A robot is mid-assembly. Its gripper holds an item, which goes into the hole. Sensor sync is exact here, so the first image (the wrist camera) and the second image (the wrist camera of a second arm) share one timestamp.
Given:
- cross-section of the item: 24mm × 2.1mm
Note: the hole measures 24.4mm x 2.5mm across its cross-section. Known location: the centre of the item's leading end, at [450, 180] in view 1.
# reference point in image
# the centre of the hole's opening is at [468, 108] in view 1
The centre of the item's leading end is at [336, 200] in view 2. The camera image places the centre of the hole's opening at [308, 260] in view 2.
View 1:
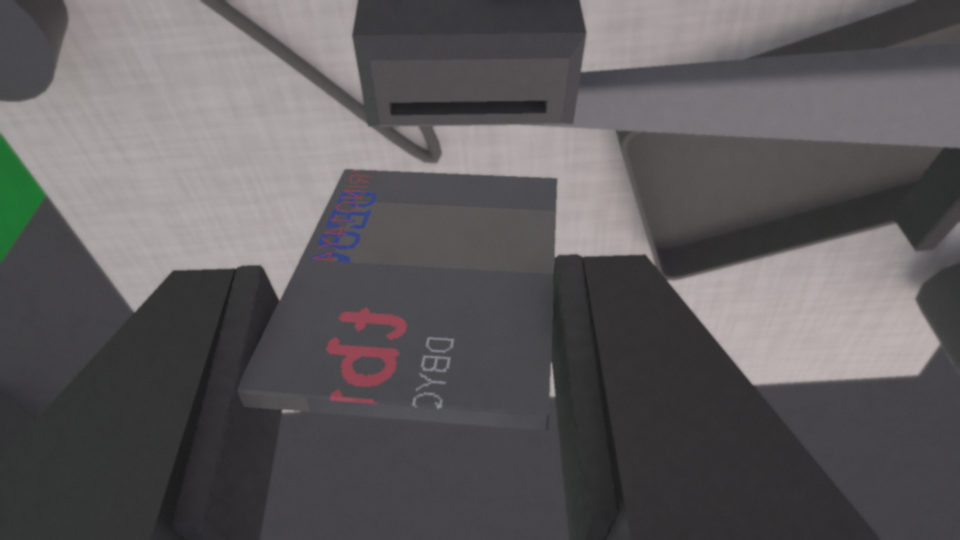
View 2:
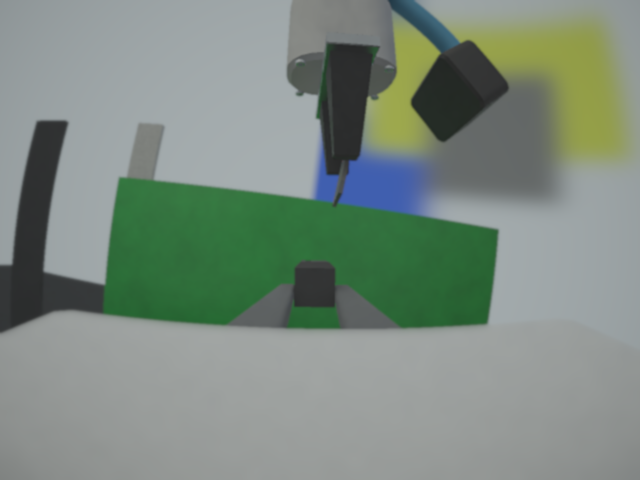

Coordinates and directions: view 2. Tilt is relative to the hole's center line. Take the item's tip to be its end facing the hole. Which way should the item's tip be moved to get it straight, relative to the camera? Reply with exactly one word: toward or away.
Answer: away
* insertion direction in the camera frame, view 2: [-0.01, 1.00, -0.04]
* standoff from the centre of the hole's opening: 28.6 mm
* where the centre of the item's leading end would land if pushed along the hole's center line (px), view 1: [451, 33]
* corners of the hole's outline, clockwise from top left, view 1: [388, 102], [547, 100], [546, 113], [390, 115]
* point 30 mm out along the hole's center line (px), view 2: [309, 196]
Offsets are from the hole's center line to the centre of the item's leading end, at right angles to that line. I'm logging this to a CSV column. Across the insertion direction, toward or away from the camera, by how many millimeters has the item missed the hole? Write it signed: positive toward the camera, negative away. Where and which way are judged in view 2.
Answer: -2.7
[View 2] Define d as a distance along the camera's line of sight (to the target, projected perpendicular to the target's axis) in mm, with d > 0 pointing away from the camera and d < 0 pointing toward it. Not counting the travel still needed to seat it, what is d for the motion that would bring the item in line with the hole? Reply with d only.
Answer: -2.7
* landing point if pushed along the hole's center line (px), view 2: [336, 261]
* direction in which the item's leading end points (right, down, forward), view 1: [0.11, -0.65, 0.75]
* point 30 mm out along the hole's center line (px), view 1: [470, 260]
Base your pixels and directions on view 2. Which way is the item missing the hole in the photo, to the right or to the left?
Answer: It's missing it to the right.
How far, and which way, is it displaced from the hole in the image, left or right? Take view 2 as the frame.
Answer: 13.0 mm right
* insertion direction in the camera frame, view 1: [-0.02, -0.80, 0.60]
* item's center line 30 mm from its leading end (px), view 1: [395, 390]
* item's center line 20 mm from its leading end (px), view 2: [345, 163]
